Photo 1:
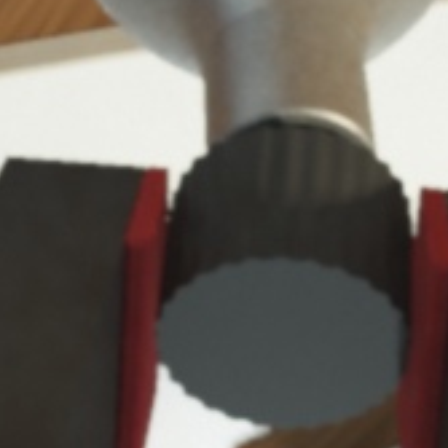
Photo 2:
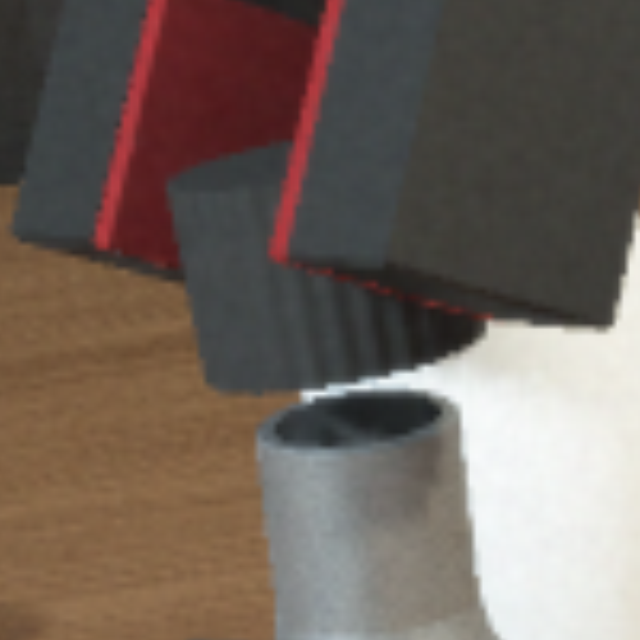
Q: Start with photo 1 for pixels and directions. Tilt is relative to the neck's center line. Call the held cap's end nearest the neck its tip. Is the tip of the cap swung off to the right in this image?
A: Yes.

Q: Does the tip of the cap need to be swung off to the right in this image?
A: No.
